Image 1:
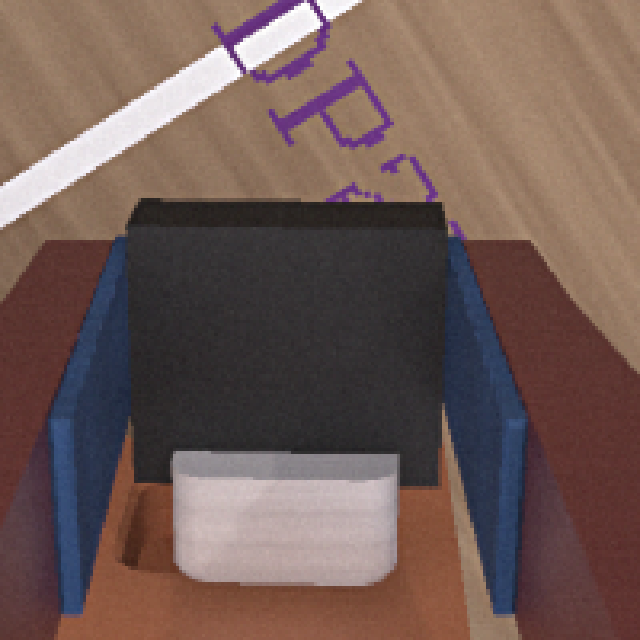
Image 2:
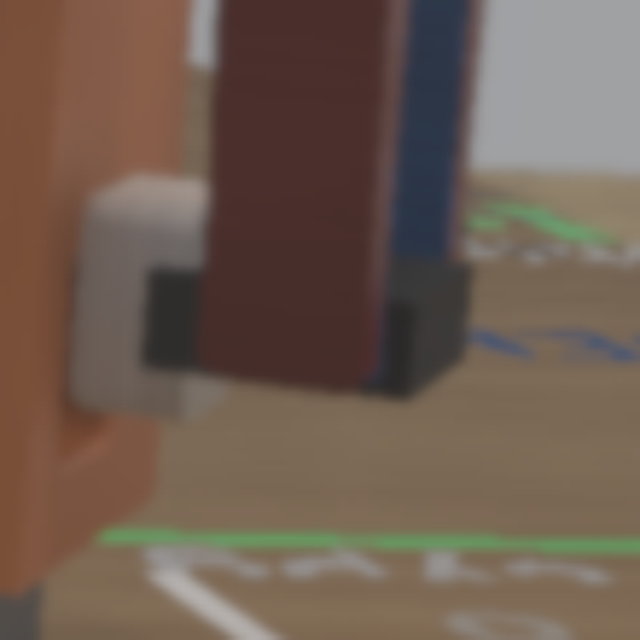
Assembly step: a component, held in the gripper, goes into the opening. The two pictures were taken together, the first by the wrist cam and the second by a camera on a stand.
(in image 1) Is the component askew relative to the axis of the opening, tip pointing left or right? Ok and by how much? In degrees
0°

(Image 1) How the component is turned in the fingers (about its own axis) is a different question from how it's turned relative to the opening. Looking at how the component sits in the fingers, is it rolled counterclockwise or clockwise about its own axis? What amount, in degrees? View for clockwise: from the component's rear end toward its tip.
2° clockwise

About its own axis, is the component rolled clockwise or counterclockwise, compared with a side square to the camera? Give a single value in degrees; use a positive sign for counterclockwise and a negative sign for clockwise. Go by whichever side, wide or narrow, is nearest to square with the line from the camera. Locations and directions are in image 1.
-2

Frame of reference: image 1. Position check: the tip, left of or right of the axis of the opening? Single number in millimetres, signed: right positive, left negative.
5

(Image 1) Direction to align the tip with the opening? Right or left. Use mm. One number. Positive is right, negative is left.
-5

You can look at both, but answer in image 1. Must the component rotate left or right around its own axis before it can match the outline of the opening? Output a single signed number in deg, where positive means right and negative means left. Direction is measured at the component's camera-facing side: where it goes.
0

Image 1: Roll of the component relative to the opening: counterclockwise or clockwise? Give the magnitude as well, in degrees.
0°

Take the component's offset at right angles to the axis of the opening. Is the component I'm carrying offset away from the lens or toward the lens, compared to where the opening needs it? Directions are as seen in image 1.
It's offset toward the lens.

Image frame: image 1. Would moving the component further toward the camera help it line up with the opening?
No
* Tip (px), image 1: [288, 535]
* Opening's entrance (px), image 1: [234, 520]
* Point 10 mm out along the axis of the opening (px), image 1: [233, 417]
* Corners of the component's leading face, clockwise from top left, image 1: [197, 490], [387, 493], [390, 585], [177, 581]
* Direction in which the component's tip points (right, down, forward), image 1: [0.00, 0.97, 0.23]
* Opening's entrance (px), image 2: [95, 344]
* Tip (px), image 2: [101, 289]
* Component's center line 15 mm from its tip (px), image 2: [279, 311]
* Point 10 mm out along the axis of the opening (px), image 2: [211, 359]
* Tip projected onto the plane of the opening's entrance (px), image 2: [85, 287]
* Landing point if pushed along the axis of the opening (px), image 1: [288, 549]
